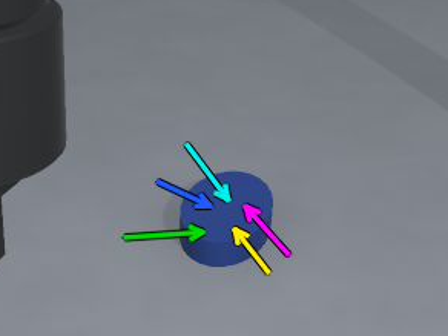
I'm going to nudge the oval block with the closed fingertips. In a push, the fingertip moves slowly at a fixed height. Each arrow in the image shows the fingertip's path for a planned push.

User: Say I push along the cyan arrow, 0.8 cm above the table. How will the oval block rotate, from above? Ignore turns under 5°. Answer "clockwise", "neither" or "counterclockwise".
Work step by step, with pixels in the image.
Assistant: The push goes from (187, 144) to (227, 199).
In the image, it goes mostly down.
The center of mass is at (226, 216).
The push's line passes right of the center of mass.
Pushing down, right of the center of mass, turns it clockwise.
Answer: clockwise
